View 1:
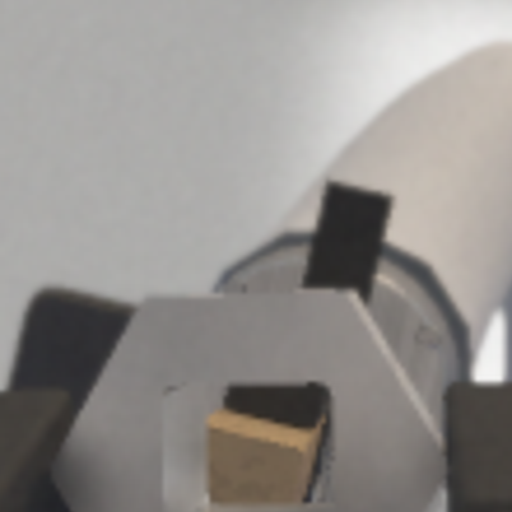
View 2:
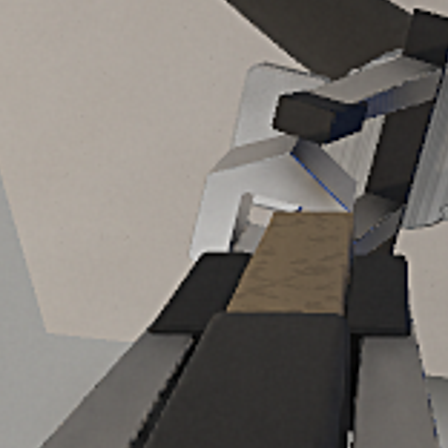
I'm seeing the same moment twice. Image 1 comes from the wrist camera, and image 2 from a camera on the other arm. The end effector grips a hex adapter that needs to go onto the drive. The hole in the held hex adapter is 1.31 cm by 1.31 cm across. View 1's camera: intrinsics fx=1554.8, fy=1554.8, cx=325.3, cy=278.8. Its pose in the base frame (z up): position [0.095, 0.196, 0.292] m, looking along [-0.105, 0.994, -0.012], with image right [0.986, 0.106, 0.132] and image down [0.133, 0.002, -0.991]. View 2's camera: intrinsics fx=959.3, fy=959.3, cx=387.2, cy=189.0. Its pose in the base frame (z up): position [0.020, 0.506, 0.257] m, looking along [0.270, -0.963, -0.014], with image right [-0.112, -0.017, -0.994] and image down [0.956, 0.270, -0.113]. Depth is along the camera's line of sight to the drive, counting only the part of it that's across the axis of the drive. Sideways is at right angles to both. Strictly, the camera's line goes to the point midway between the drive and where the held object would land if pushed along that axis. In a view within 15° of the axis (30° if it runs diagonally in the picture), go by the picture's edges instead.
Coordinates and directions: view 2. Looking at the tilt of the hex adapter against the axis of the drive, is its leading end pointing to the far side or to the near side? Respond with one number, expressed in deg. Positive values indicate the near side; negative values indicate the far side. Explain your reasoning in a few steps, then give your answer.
Leading end at (269, 234)
20 mm back along its center line: (281, 209)
If it were straight, that would be at (281, 209)
The difference has a component of 0.0 px to the near side
At about 4.82 px/mm, that's 0.0 / 4.82 = 0.0 mm
Its back end leans asin(0.0 / 20) = 0° that way
So: 0
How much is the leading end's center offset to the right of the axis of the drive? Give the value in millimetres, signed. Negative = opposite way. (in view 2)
-7.9
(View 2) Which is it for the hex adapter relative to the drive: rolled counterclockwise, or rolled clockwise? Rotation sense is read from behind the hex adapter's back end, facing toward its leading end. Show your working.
Across its leading end, its midline runs from (196, 215) to (341, 253)
Matched to the drive, that would run from (194, 234) to (343, 235)
So it's rolled about 15° counterclockwise
So: counterclockwise
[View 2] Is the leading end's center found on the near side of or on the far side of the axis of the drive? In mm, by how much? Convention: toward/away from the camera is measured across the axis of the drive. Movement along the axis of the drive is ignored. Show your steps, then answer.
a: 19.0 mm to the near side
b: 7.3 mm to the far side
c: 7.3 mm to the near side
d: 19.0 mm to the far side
Leading end at (269, 234), drive at (314, 250)
Gap along the axis ≈ 24.7 mm
Pushed straight on, it lands at (250, 276)
Its miss has a component of 45.3 px to the far side
Scale that way ≈ 6.19 px/mm
Offset = 45.3 / 6.19 = 7.3 mm
So: b
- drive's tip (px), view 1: (235, 492)
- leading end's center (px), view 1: (276, 434)
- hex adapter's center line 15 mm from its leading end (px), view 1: (262, 451)
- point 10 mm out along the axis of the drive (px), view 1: (225, 504)
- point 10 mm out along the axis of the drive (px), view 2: (318, 234)
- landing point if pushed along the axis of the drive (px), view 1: (293, 413)
